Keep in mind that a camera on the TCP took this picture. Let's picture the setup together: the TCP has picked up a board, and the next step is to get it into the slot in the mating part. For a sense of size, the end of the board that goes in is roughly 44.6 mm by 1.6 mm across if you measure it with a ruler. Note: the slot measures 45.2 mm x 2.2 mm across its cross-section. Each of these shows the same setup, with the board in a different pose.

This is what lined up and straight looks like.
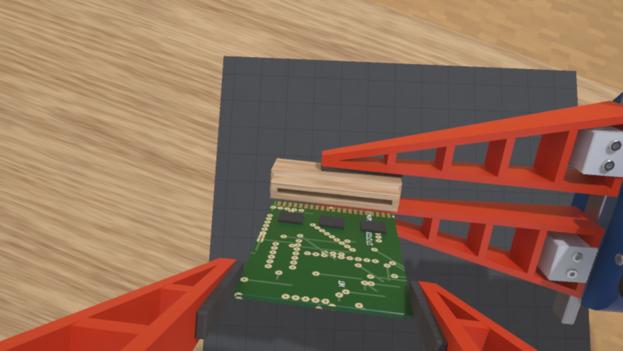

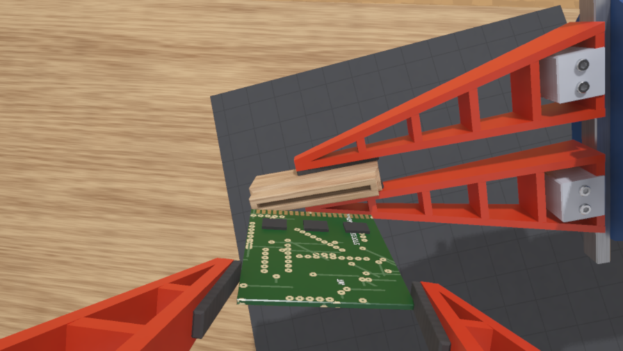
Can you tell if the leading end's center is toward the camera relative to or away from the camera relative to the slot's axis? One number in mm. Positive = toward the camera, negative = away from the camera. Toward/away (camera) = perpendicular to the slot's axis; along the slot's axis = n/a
-2.3

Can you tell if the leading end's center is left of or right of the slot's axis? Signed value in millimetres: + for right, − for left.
0.9

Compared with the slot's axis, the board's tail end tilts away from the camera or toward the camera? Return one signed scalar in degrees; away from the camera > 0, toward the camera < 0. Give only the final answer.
-3.4
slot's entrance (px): (312, 197)
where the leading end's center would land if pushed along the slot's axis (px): (313, 203)

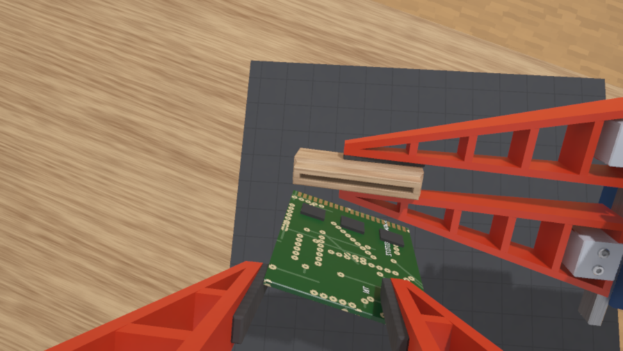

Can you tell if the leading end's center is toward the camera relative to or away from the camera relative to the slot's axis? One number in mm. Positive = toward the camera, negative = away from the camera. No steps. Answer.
-5.3

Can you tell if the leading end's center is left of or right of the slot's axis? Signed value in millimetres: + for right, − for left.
-0.3

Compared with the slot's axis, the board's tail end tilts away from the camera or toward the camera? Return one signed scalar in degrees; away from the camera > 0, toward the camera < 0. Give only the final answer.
2.0
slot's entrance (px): (355, 183)
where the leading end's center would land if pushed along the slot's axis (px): (352, 195)

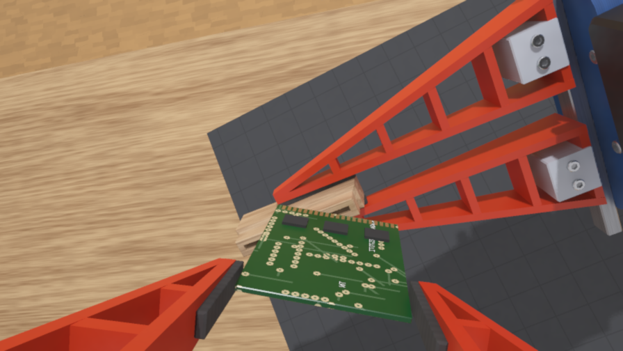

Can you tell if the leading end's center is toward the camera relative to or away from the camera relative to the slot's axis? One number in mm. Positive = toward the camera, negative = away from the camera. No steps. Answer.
10.3

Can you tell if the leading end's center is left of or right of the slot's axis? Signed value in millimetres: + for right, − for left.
14.5

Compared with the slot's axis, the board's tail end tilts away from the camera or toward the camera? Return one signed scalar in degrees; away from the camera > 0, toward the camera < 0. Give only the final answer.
-3.2
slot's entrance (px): (295, 229)
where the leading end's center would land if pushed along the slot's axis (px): (337, 212)

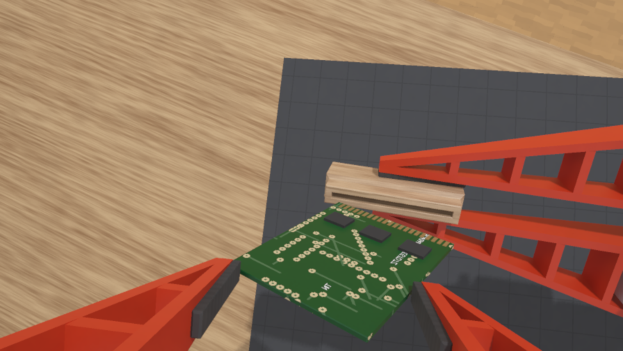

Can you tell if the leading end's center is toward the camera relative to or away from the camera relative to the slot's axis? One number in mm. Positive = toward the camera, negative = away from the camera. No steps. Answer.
-1.9

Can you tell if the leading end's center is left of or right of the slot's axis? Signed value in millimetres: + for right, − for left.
1.4

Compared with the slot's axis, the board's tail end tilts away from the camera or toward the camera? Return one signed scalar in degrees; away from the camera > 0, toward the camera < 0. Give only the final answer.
-0.6
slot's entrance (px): (390, 204)
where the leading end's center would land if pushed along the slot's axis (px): (393, 209)

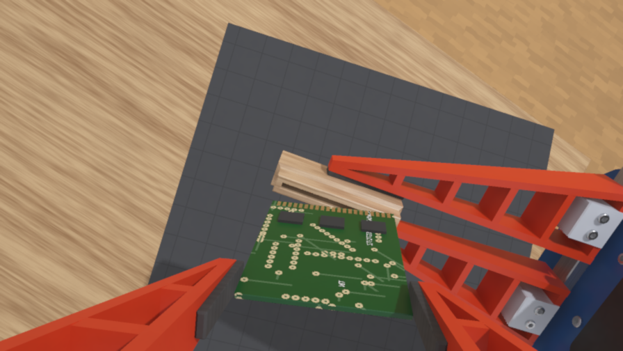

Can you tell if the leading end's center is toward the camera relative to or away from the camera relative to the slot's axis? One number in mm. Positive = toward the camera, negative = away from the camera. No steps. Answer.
1.9

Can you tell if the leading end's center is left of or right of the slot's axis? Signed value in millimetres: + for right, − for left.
-1.5

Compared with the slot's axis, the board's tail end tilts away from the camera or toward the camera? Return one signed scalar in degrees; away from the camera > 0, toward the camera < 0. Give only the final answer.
-0.7
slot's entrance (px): (336, 205)
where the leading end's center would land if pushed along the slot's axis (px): (333, 200)

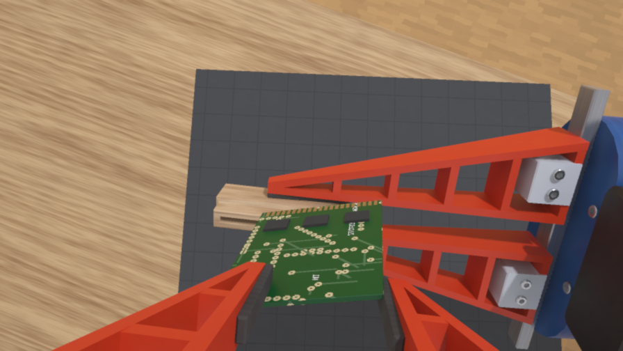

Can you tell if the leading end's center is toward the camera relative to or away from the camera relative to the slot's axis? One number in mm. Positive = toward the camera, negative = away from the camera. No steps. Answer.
13.8

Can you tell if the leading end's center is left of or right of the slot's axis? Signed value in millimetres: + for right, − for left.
14.3
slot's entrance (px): (276, 225)
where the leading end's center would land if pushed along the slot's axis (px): (321, 204)

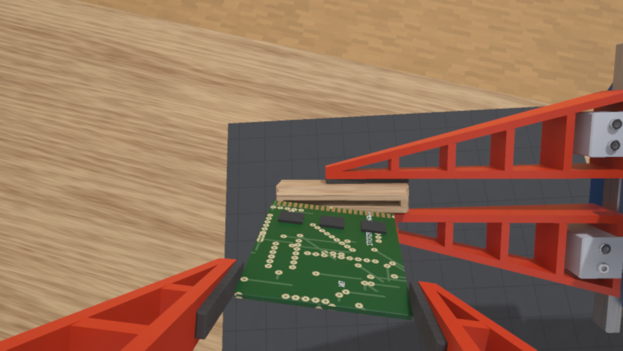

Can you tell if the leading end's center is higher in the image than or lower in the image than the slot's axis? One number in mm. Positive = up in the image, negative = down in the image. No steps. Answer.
-0.3

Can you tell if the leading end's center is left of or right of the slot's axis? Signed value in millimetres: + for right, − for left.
-2.8

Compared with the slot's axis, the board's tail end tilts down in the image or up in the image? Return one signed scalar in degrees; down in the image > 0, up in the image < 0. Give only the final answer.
11.8
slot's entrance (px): (340, 203)
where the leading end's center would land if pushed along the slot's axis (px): (333, 204)
